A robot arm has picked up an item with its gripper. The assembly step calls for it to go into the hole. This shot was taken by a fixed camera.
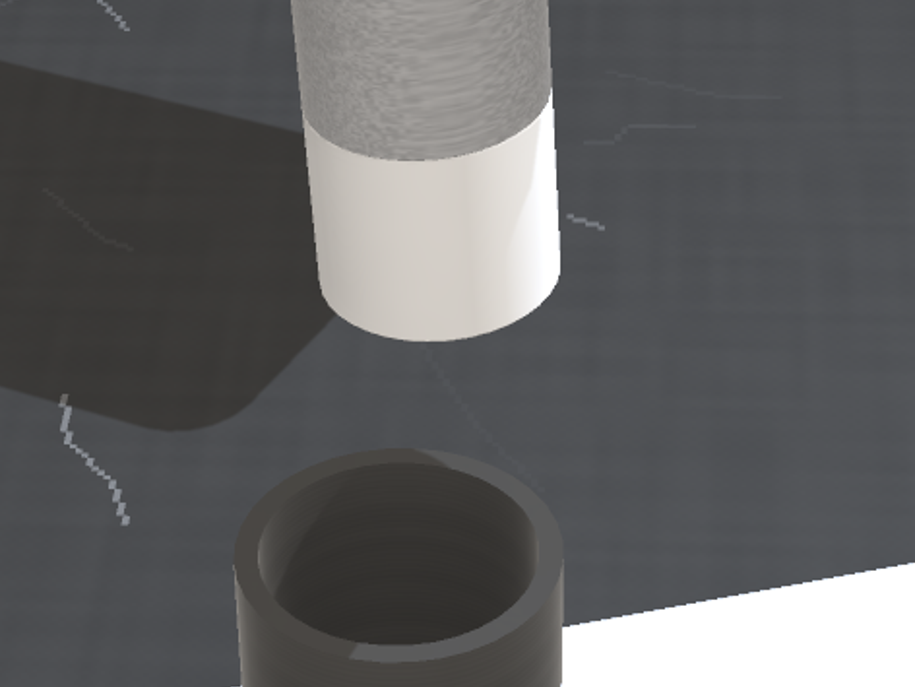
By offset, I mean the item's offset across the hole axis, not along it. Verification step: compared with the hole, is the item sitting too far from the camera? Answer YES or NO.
YES
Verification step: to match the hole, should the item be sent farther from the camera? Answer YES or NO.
NO
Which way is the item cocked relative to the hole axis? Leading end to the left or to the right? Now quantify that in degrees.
3° right
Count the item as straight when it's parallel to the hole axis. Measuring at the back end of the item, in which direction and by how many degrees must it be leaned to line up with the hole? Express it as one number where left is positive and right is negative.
-3°
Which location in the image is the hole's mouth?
[398, 551]
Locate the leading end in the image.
[439, 275]
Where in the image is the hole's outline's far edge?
[396, 463]
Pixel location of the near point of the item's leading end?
[441, 346]
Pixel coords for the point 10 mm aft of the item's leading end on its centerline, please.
[429, 132]
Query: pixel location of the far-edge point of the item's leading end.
[438, 209]
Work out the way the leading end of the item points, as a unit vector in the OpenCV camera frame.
[0.11, 0.77, 0.63]
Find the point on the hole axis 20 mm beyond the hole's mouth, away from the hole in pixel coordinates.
[391, 283]
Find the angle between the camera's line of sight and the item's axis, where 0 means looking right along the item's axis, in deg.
55
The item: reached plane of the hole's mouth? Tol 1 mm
no
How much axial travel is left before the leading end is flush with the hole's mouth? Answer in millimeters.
15.0 mm
